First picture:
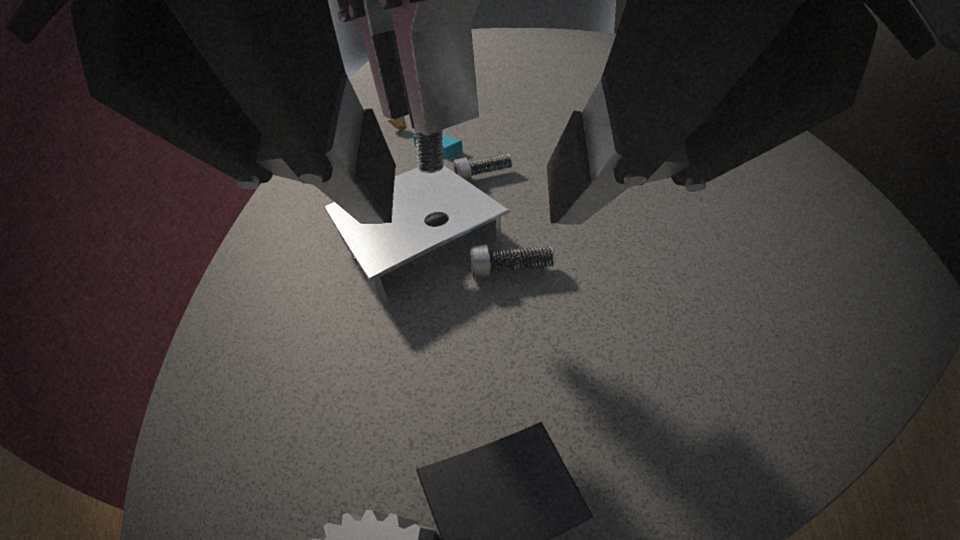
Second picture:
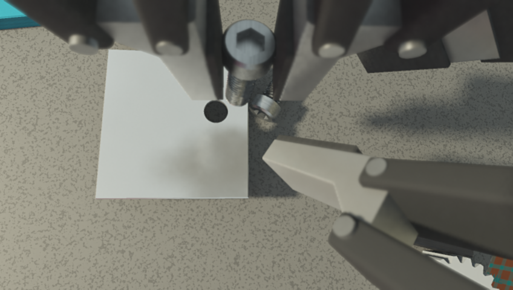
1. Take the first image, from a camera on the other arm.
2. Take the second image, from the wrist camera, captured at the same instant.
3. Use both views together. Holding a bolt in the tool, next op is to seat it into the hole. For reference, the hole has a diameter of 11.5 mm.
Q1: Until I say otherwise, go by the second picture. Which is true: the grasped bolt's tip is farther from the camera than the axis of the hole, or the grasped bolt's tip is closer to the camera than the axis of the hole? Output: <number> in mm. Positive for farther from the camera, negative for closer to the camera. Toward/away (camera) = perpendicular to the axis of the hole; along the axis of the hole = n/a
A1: -4
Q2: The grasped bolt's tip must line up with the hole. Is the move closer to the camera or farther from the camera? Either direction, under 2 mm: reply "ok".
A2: farther
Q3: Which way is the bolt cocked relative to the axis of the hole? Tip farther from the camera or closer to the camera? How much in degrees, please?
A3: closer, 2.7 degrees
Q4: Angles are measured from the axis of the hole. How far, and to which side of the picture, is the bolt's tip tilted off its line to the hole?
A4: 3.3° to the left
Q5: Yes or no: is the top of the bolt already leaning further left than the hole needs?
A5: no
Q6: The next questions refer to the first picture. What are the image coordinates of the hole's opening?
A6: [436, 219]
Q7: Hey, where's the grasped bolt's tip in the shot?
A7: [430, 167]
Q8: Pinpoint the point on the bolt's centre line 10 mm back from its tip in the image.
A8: [429, 143]
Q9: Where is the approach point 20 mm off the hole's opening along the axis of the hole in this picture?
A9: [431, 181]
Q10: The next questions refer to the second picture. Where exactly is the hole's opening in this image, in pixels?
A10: [215, 111]
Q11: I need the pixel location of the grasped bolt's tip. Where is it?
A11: [237, 95]
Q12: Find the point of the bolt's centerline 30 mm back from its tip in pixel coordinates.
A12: [247, 54]
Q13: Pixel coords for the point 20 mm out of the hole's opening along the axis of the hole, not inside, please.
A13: [214, 96]
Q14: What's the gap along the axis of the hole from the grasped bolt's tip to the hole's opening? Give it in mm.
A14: 32 mm
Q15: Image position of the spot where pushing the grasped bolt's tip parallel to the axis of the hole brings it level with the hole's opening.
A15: [235, 119]
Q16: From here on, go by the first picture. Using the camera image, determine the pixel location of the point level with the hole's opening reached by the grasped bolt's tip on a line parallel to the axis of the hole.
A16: [440, 232]
